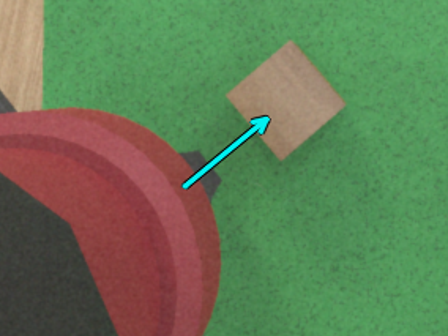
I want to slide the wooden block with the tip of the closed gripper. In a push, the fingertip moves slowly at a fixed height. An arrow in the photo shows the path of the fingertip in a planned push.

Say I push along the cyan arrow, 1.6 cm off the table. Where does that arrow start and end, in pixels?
From [185, 186] to [266, 119]

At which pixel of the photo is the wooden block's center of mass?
[289, 99]

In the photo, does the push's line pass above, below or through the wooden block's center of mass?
Through it

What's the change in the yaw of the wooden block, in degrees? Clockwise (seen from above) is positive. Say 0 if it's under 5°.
0
